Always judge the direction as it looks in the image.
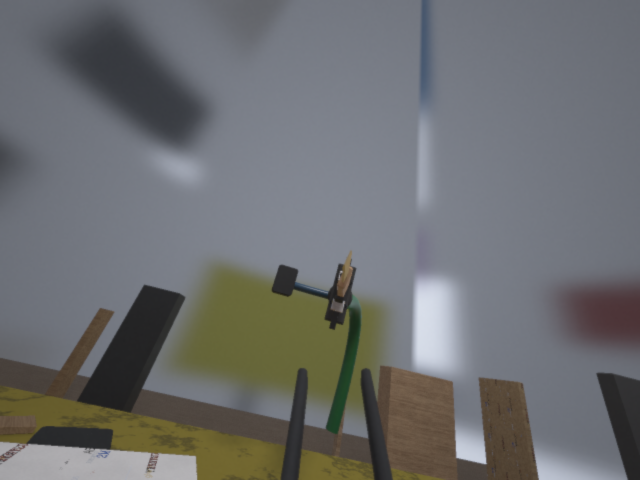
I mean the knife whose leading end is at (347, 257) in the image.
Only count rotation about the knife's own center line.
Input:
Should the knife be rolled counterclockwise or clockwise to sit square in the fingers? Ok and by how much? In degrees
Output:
Counterclockwise, 11°
